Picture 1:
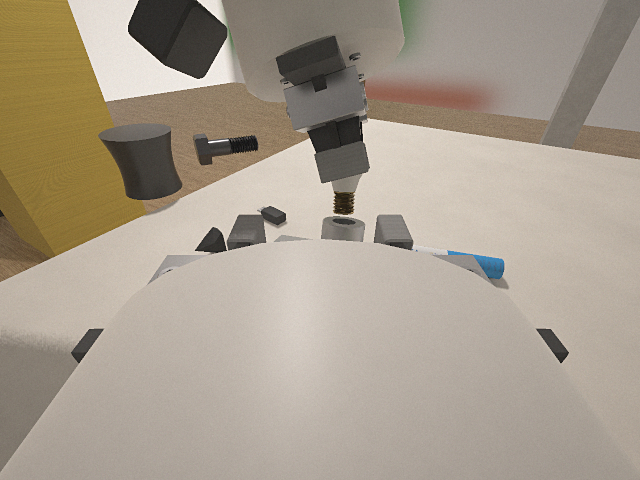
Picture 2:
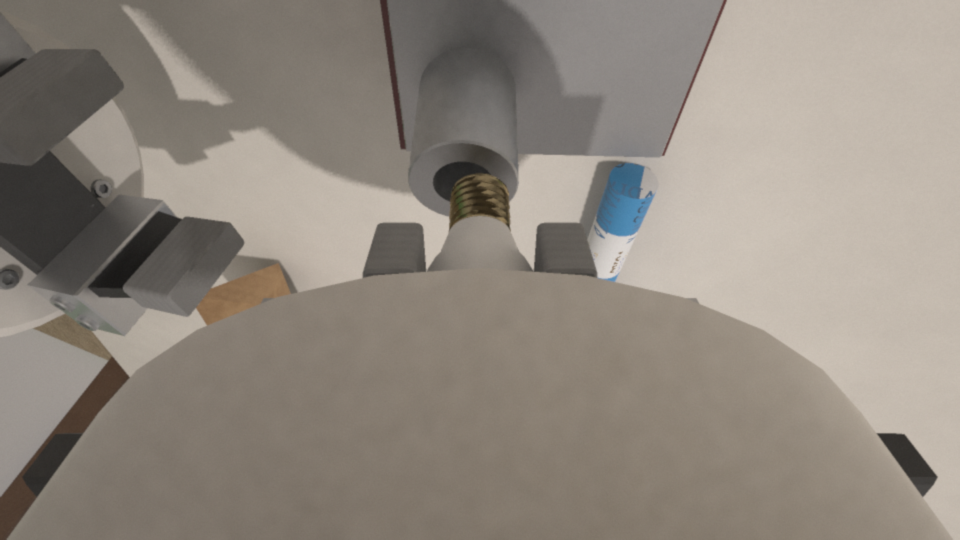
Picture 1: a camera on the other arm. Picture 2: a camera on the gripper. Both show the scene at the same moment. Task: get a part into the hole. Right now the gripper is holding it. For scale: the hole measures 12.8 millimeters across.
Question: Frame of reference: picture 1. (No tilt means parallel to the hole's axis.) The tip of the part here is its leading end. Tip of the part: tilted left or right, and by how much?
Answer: Right by 4°

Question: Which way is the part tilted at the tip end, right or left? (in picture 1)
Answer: Right

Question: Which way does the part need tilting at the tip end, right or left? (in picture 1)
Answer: Left

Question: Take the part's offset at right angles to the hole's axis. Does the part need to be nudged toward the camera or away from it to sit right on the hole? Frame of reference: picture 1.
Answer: Toward it

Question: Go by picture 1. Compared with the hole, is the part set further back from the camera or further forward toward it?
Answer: Further back

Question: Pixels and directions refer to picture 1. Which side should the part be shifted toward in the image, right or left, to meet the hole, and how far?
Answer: Right, 0.9 mm

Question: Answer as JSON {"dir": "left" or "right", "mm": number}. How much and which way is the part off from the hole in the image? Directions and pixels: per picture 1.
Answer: {"dir": "left", "mm": 0.9}
